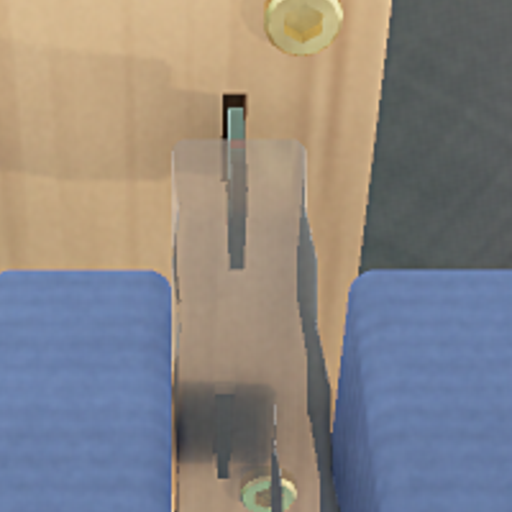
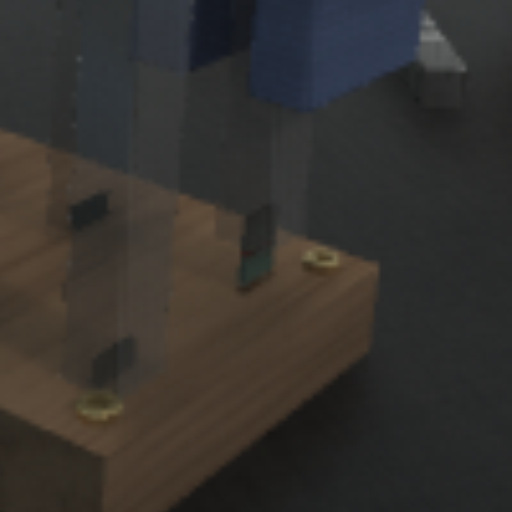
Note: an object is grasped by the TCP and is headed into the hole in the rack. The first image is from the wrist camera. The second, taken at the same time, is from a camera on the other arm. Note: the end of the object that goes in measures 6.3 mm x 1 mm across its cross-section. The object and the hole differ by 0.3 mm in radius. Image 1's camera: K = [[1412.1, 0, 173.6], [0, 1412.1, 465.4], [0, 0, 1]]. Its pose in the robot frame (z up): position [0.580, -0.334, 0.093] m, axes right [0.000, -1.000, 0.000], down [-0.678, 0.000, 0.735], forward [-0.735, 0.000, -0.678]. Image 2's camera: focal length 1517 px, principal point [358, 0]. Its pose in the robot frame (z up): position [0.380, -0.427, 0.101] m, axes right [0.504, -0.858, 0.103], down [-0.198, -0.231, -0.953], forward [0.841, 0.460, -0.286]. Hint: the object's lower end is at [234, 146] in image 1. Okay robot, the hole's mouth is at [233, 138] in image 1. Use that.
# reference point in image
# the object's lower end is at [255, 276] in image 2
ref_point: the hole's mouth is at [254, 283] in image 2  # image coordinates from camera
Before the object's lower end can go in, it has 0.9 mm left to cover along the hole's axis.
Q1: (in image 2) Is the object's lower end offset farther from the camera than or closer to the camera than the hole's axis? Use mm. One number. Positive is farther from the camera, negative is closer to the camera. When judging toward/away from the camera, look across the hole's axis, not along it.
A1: 0.0
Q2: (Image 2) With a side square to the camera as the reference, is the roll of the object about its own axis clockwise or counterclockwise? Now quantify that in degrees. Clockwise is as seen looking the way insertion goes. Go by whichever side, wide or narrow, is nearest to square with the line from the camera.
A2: Unclear from this view: somewhere between 44 deg clockwise and 4 deg counterclockwise. A closer look or another angle would help.
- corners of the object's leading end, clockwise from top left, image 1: [228, 106], [242, 106], [239, 185], [225, 185]
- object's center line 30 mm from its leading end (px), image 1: [250, 480]
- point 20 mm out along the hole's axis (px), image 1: [243, 339]
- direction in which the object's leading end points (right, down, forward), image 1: [0.00, -0.74, 0.68]
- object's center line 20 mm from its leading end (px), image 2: [269, 126]
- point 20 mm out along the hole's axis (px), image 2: [268, 134]
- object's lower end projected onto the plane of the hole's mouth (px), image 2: [254, 283]
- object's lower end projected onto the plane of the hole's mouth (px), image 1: [233, 138]
